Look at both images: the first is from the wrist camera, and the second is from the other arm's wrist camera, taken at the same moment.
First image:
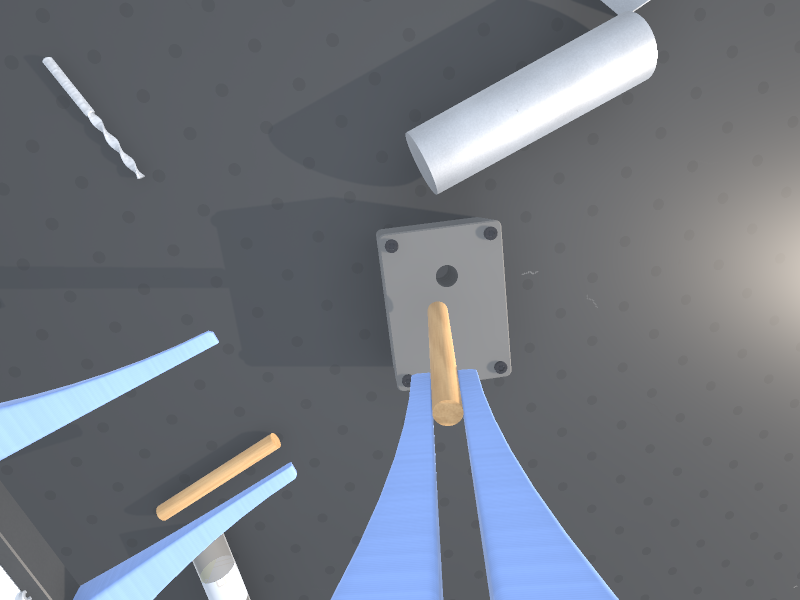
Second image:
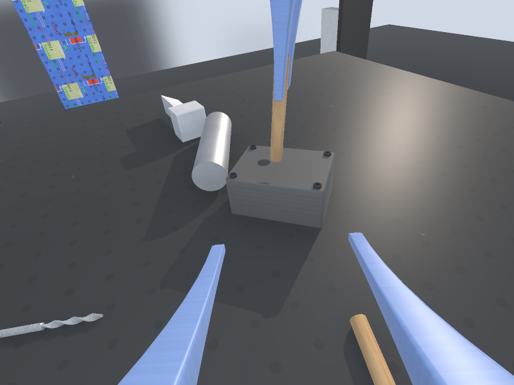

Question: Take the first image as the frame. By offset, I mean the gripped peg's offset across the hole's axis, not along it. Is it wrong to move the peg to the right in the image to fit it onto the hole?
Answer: No

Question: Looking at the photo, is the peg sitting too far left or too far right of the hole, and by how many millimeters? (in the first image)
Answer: Too far left, 6 mm

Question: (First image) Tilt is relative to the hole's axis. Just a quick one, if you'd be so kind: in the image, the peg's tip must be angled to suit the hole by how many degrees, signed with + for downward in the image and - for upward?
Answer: +9°

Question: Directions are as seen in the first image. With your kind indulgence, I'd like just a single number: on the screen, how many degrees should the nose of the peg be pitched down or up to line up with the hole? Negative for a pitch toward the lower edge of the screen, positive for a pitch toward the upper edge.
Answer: -9°

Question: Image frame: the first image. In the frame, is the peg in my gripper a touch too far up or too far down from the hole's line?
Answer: down

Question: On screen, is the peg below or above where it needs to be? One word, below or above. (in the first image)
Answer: below

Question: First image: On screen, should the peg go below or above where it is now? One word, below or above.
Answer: above

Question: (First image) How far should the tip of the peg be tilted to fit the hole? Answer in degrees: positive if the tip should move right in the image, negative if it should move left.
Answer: -7°

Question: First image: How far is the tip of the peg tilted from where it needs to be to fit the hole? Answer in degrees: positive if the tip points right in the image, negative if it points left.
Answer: +7°

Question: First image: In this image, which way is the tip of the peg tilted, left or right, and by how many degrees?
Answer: Right, 7 degrees
